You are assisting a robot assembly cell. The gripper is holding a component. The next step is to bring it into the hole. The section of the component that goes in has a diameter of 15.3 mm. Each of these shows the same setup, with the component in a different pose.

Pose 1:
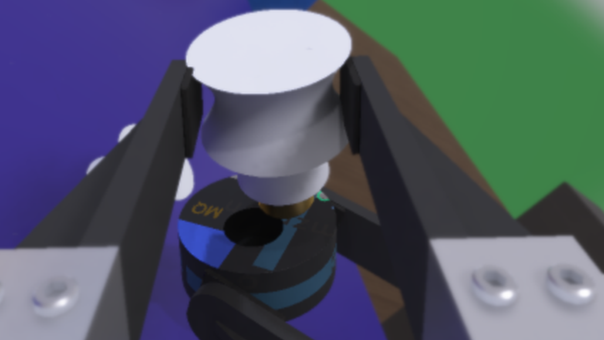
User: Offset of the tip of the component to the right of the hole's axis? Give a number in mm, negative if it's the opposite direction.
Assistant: 9.0

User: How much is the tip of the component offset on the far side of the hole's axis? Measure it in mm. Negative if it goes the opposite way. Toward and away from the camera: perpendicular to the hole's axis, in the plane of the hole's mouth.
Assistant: 0.1

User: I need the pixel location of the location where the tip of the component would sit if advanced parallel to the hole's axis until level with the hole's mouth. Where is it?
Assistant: (286, 225)

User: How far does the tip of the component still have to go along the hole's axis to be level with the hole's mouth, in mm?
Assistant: 8.6 mm

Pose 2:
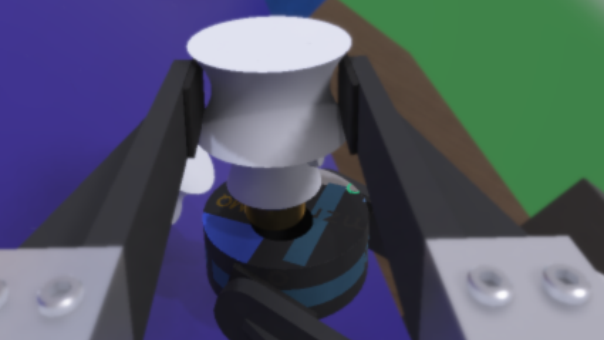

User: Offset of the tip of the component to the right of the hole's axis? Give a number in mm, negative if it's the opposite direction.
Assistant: -1.7

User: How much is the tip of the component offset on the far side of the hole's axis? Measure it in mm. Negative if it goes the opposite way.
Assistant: 0.0

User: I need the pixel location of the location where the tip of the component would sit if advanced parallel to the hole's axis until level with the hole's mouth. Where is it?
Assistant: (275, 220)

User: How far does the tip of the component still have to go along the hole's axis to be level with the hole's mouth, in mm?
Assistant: 2.4 mm

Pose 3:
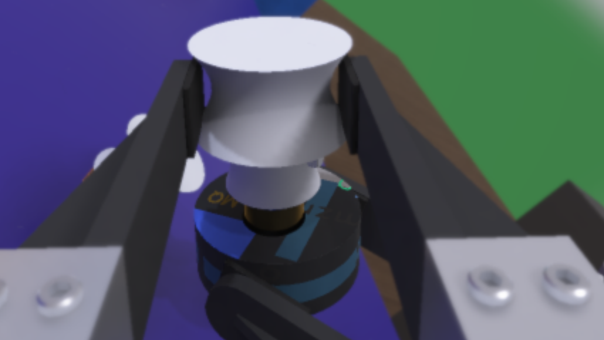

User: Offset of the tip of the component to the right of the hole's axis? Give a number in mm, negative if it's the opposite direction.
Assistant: 0.0

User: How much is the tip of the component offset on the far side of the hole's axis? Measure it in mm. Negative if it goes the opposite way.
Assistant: 0.0

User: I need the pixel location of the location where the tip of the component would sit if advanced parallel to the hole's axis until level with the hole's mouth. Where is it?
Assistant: (273, 215)

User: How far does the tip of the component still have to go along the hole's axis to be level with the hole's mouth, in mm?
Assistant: 1.0 mm

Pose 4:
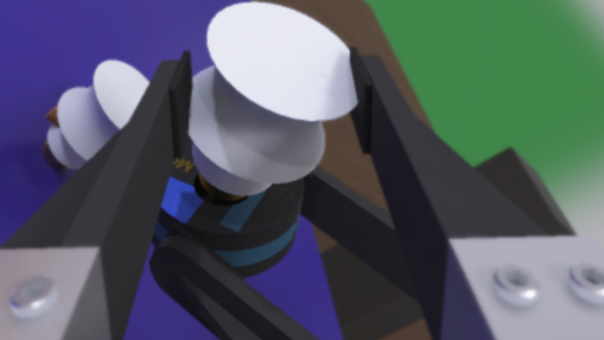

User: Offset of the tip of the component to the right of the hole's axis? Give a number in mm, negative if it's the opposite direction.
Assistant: 0.2

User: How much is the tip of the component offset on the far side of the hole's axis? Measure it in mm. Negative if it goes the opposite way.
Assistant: 0.1

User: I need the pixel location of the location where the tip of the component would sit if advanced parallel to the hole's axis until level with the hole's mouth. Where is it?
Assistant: (223, 184)

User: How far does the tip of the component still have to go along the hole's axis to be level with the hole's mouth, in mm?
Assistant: 2.5 mm

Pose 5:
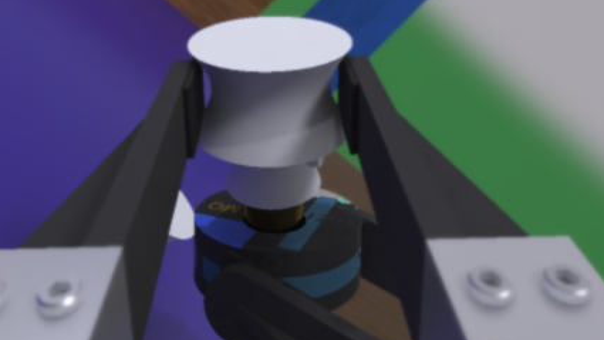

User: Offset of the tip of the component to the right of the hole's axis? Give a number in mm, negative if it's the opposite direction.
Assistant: -0.3

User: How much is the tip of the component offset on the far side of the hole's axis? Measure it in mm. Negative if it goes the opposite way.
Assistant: 0.0

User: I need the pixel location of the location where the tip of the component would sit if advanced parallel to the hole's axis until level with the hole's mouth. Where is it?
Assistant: (273, 219)

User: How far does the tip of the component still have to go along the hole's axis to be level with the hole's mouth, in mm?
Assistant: 1.8 mm

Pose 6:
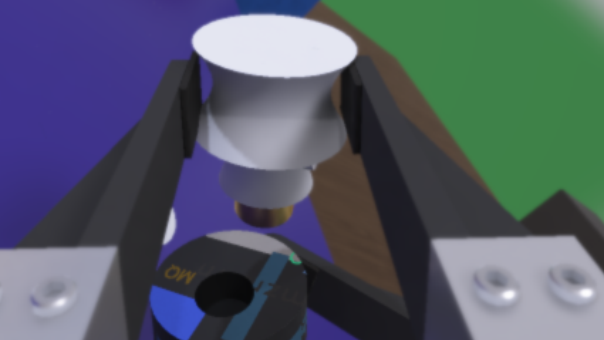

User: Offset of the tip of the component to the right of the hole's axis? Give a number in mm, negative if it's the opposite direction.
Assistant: 11.4

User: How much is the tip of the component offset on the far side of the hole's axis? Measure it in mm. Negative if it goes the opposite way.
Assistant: -1.2

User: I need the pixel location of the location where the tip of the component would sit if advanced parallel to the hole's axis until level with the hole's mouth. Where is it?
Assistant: (266, 293)

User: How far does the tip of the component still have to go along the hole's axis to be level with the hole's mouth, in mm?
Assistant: 27.0 mm
